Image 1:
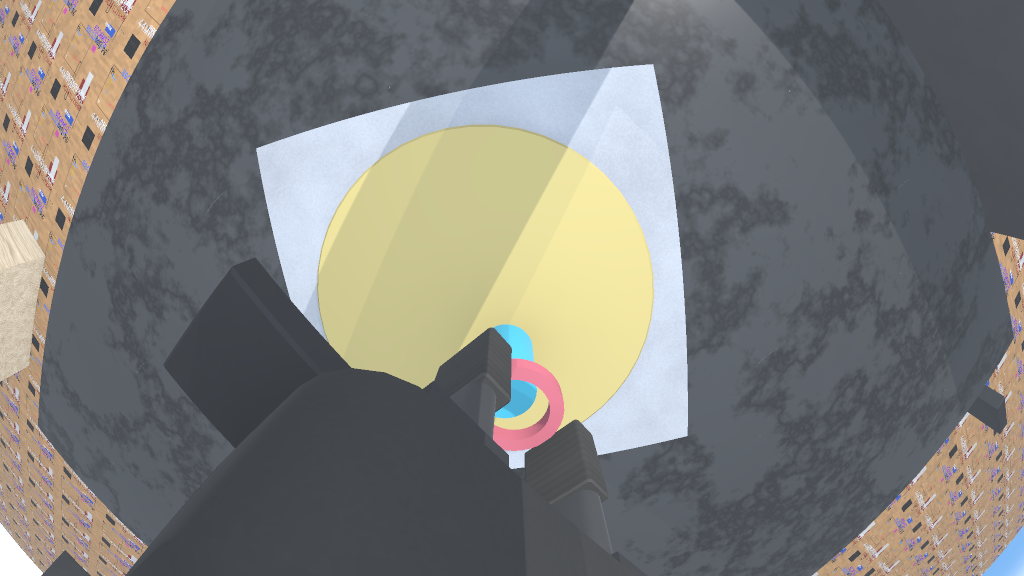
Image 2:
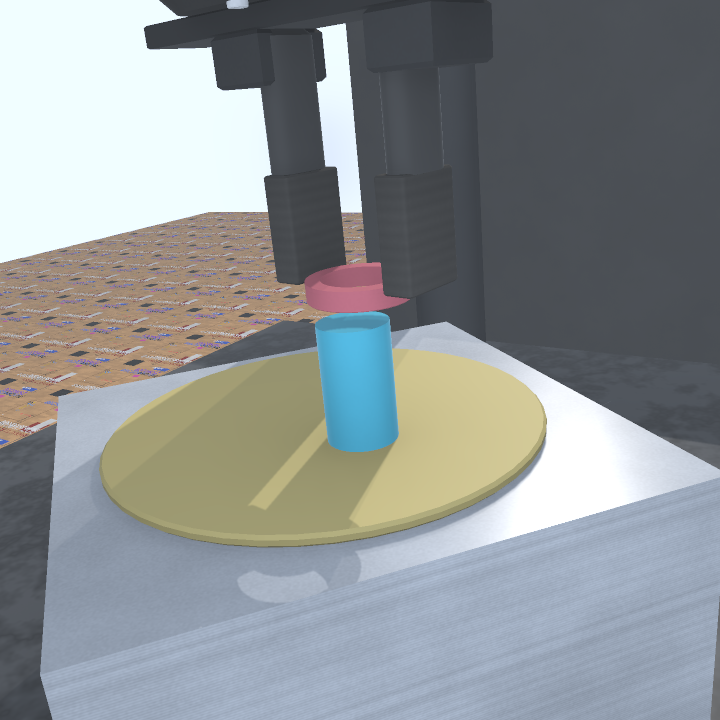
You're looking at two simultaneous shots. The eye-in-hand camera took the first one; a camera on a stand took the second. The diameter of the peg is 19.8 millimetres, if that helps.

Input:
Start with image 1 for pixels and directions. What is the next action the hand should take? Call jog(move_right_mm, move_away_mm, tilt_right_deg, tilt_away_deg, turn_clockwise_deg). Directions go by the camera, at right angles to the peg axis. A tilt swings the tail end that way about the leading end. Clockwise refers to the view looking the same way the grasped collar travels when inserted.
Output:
jog(-2.9, 0.0, 0, -2, 0)
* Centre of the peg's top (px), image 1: (504,390)
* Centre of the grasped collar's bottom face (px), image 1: (513,401)
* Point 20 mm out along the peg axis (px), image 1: (502,426)
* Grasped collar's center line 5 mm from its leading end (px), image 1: (513,410)
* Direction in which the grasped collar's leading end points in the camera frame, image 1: [0.01, -0.28, 0.96]
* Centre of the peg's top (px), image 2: (352,321)
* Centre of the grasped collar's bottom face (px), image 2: (360,296)
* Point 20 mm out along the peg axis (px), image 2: (344,246)
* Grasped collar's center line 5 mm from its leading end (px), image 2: (359,278)
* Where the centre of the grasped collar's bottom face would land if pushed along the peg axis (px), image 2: (363,320)
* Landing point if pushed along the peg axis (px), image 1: (513,391)
